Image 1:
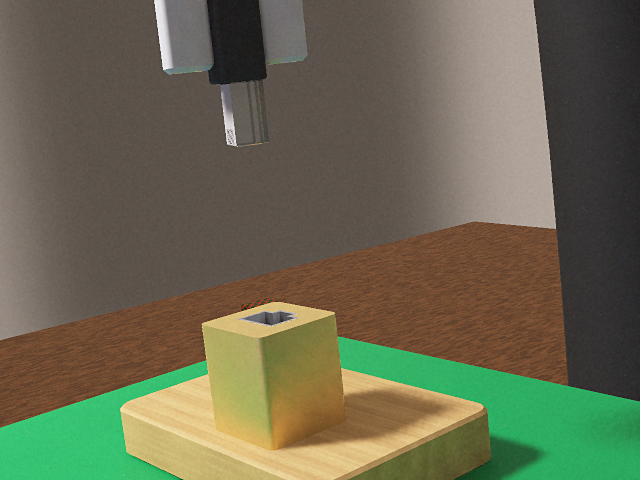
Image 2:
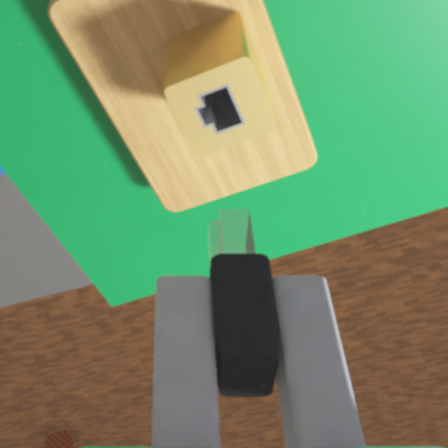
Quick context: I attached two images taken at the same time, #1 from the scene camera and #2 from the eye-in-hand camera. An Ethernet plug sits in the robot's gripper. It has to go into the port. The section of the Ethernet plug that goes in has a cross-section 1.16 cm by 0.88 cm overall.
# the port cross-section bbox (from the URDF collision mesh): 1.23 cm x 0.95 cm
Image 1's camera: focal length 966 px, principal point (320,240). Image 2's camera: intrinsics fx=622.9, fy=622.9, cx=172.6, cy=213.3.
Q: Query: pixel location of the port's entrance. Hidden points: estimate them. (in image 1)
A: (268,318)
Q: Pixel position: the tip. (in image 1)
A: (245,144)
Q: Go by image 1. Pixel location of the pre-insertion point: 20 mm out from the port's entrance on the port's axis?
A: (258,239)
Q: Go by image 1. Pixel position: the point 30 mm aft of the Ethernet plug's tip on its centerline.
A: (230,18)
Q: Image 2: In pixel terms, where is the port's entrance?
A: (221,109)
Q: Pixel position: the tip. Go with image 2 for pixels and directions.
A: (232,227)
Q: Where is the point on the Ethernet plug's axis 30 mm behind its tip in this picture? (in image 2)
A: (243,336)
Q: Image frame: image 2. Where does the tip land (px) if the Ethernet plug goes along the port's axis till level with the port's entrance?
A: (220,120)
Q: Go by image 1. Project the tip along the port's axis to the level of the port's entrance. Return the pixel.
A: (265,315)
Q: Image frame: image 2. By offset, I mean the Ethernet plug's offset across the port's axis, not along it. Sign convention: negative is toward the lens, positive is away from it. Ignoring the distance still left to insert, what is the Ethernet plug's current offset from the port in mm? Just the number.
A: 3.3
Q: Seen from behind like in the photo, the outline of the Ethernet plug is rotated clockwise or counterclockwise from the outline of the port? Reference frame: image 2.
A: clockwise
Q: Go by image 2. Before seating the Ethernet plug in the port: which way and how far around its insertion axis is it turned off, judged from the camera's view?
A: clockwise 24°
